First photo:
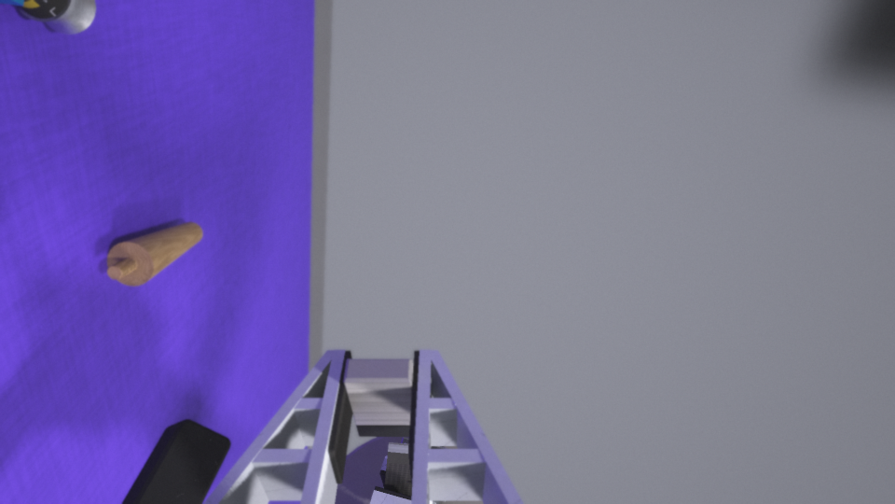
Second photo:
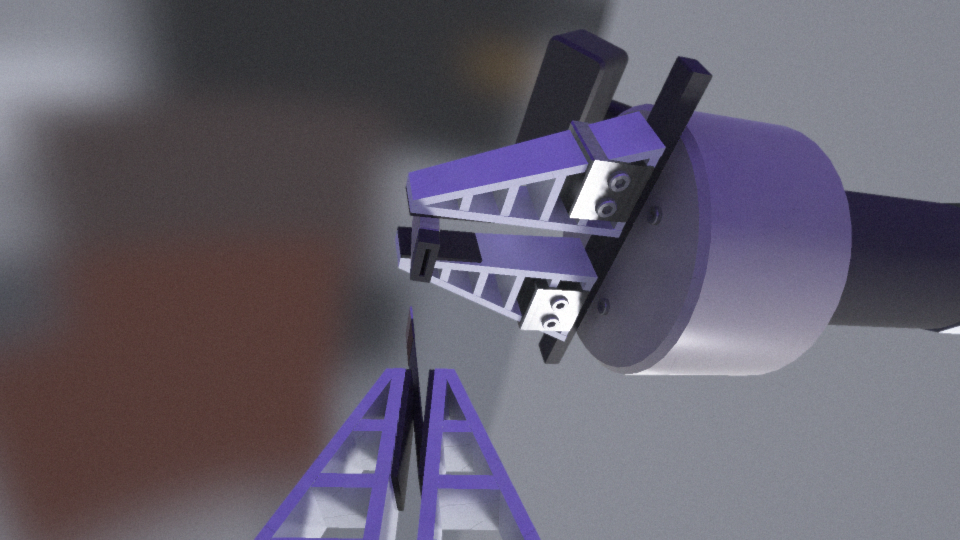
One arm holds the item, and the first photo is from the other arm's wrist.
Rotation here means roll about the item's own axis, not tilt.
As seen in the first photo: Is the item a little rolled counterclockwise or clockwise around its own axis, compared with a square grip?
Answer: Counterclockwise
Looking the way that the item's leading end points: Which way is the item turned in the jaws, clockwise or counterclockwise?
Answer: Clockwise
